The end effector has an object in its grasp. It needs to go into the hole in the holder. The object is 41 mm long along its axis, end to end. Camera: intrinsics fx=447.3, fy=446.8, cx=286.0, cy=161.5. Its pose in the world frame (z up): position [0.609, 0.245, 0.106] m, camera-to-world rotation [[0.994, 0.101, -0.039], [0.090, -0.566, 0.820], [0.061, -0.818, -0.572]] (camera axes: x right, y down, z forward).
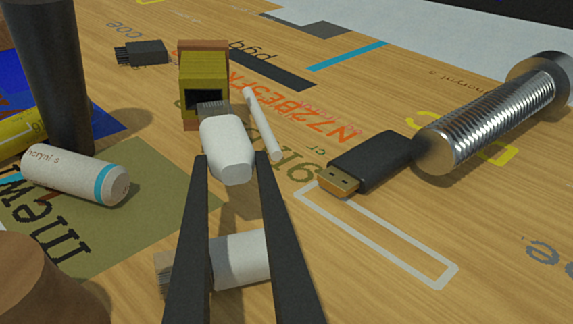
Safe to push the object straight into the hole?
Not yet. Tilt the object's tail end 9.0° left, pivoting on its tip. Roll it 2.9° clockwise, as seen from its tail end. Move the object 3.4 mm left and 2.8 mm towards the camera. Then guide it straight in.

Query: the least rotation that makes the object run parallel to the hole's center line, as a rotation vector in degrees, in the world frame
[0, 0, -9]

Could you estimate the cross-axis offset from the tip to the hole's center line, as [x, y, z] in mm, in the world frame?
[-3.2, -0.8, 2.9]

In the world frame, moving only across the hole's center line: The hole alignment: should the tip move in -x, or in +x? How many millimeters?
3.2 mm -x

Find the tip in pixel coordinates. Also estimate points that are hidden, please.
(213, 109)

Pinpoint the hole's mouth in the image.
(203, 99)

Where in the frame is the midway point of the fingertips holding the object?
(231, 156)

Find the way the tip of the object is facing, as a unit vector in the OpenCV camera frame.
[-0.30, -0.57, 0.77]

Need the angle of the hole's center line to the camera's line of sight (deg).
27.2

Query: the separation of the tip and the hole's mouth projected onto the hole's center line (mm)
2.1

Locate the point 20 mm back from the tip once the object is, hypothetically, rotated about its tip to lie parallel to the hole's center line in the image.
(214, 138)
